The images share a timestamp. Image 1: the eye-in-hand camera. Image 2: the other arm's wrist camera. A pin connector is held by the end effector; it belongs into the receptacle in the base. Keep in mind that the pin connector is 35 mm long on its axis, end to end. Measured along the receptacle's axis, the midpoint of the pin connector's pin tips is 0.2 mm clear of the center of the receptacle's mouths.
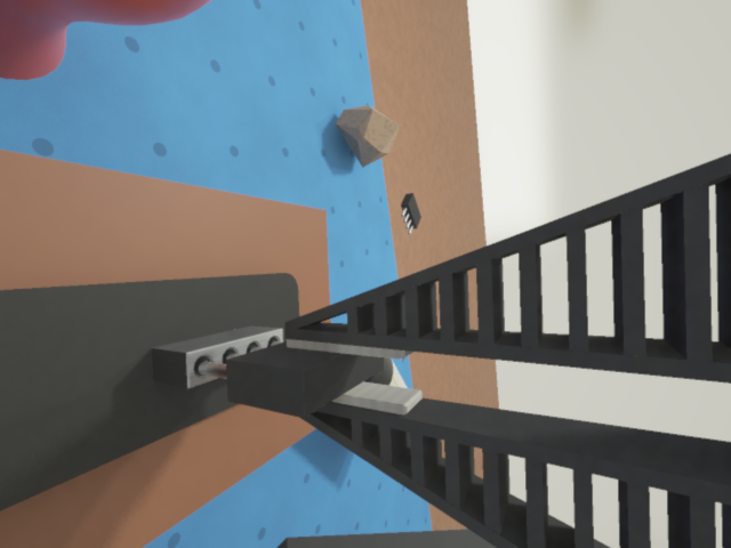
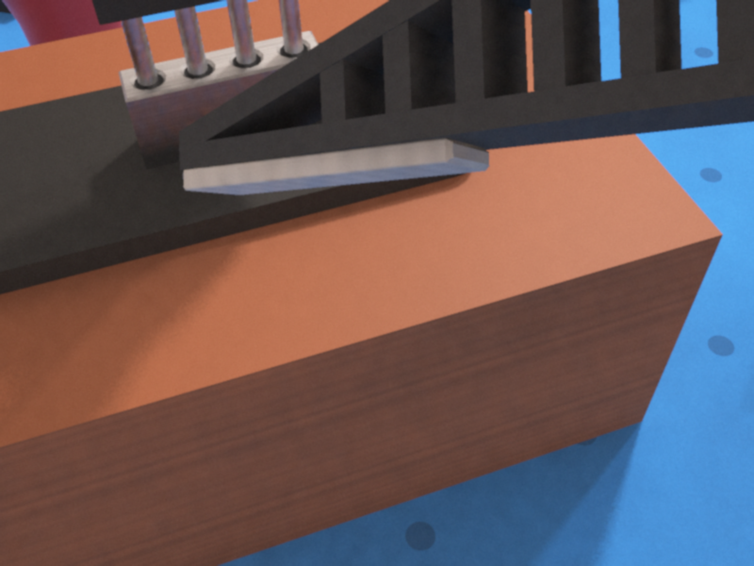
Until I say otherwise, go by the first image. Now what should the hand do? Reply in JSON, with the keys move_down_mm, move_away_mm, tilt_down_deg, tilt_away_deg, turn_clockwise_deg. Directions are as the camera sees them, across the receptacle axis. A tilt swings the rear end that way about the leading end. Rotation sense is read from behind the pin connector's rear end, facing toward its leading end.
{"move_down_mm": -0.4, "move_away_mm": -0.1, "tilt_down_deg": 0, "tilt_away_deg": 0, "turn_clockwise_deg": 0}
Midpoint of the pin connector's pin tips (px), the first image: (243, 356)
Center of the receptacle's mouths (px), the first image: (242, 354)
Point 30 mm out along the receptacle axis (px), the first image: (333, 366)
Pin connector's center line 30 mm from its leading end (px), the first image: (334, 367)
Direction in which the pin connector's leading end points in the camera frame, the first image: [-0.87, 0.02, 0.49]
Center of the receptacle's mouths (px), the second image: (222, 63)
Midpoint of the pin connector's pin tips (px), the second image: (222, 63)
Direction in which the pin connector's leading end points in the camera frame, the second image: [0.02, 0.65, 0.76]
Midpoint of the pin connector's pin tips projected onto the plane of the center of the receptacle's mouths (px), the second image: (222, 64)
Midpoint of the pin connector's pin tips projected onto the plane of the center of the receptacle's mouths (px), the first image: (242, 355)
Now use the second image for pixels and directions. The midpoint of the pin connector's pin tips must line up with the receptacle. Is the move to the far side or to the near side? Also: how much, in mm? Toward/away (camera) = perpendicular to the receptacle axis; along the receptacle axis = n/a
Far side, 0.4 mm
